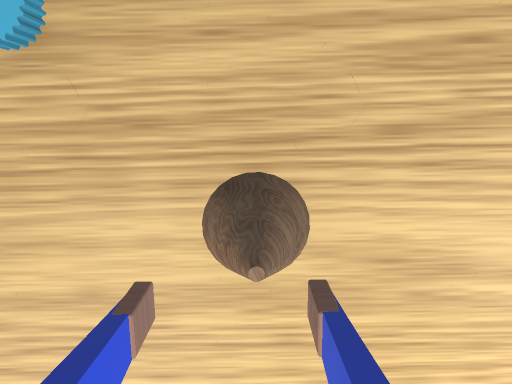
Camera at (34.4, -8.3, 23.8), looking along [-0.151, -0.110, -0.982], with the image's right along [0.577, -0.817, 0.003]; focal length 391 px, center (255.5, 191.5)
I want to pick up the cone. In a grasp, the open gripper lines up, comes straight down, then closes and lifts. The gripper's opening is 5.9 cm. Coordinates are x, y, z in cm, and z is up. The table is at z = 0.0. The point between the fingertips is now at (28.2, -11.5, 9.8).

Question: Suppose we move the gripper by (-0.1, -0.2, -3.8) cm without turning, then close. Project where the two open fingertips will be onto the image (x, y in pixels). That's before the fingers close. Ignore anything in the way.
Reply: (177, 267) and (300, 266)

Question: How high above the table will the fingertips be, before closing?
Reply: 6.0 cm

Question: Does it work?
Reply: Yes.

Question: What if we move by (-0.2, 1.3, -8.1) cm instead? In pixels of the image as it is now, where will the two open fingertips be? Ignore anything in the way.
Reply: (168, 227) and (269, 226)

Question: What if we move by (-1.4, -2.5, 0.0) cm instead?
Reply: (189, 361) and (337, 359)

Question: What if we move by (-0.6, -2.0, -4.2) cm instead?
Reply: (204, 292) and (322, 291)

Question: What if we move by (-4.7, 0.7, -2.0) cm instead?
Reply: (96, 350) and (227, 349)

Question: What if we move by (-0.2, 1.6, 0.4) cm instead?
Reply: (112, 286) and (271, 284)

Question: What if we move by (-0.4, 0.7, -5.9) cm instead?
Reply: (166, 248) and (276, 246)

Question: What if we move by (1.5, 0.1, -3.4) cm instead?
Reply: (189, 240) and (316, 239)
